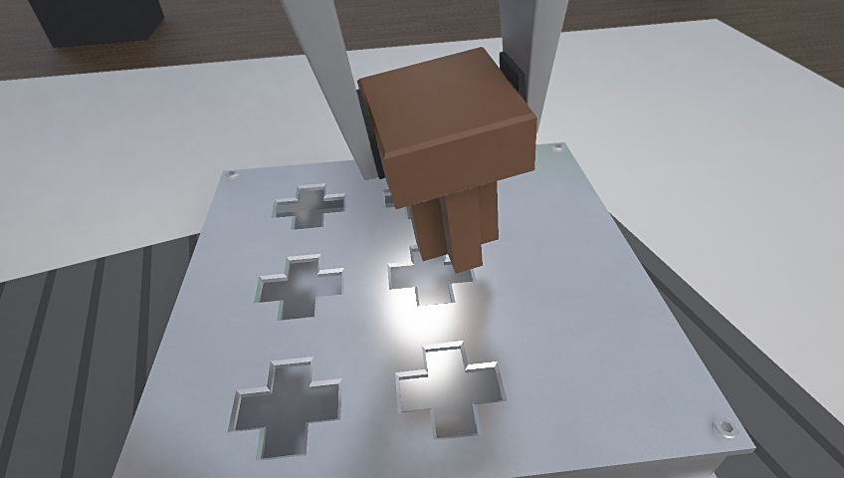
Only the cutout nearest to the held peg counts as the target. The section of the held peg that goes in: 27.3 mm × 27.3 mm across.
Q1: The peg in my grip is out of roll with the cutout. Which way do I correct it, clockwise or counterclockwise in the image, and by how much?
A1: Clockwise, by 8°.
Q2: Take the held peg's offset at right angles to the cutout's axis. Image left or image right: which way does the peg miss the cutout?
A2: Image right
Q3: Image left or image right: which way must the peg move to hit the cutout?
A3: Image left
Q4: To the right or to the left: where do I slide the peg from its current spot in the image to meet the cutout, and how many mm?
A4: To the left, 9.4 mm
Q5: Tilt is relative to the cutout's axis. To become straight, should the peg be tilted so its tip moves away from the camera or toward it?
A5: It should be tilted so its tip moves toward the camera.
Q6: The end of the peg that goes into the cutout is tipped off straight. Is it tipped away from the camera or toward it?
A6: away
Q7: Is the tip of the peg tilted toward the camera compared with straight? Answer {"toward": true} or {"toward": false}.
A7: {"toward": false}
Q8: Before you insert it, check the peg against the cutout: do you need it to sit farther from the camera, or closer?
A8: Closer
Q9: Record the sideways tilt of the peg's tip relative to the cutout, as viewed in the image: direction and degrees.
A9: Right, 6°
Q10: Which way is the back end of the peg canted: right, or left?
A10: It's canted left.
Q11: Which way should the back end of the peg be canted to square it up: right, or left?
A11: It should be canted right.
